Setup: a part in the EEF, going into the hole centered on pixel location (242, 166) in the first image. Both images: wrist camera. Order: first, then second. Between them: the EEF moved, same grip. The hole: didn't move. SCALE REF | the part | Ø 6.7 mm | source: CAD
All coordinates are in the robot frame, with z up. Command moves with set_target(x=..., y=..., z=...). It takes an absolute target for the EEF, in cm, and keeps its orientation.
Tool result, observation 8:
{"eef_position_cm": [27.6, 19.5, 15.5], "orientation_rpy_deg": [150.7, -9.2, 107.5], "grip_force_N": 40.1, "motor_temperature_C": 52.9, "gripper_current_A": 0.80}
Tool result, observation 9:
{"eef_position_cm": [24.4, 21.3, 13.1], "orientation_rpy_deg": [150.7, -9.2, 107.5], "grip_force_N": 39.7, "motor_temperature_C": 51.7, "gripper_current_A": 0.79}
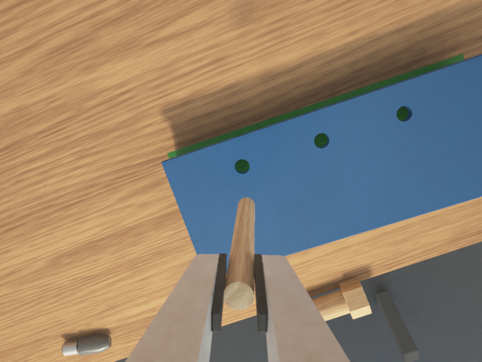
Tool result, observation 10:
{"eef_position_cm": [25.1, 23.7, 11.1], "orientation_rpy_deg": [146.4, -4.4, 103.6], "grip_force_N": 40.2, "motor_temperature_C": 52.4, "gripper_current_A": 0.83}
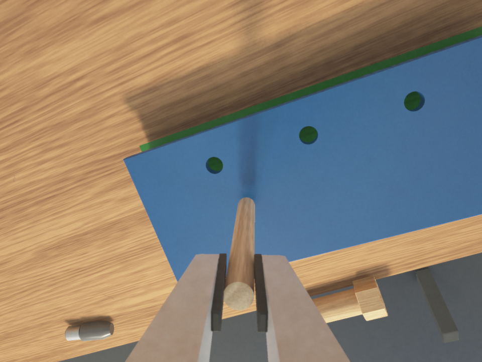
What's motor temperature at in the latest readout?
52.4 C
